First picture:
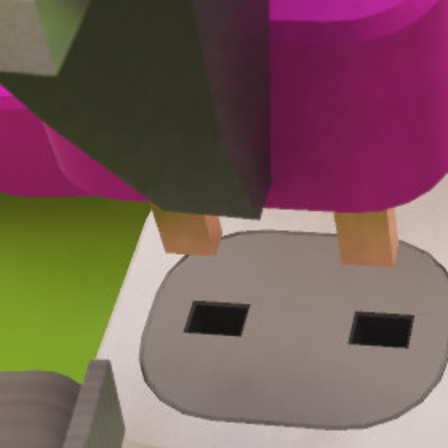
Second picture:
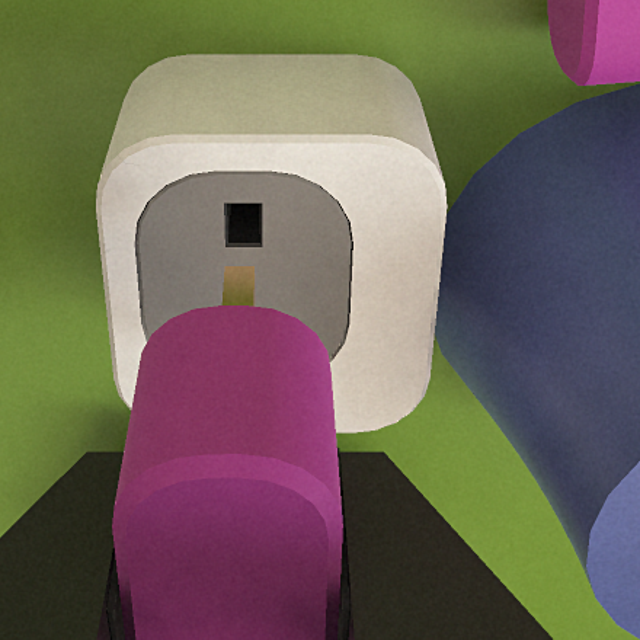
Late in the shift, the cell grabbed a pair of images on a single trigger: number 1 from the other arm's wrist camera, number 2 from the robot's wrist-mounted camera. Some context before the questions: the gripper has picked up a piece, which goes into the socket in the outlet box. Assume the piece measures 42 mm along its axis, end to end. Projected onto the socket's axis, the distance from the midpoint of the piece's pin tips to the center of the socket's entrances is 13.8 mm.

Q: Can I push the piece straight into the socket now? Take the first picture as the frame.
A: Yes. It's lined up and straight, so slide it straight in.
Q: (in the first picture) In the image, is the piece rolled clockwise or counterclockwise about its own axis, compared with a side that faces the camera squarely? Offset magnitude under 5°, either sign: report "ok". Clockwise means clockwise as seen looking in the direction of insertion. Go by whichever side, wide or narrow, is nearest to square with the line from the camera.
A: clockwise
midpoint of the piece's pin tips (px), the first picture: [282, 250]
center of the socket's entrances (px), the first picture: [298, 323]
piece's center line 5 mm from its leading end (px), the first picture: [275, 221]
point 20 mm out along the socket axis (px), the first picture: [274, 214]
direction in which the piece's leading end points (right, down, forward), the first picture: [0.08, 0.59, 0.80]
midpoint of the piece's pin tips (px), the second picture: [241, 345]
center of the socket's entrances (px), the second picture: [244, 284]
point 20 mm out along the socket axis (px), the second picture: [240, 377]
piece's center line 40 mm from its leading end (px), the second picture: [230, 608]
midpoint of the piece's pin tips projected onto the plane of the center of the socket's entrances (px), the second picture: [244, 284]
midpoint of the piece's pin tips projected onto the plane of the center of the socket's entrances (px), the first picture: [298, 324]
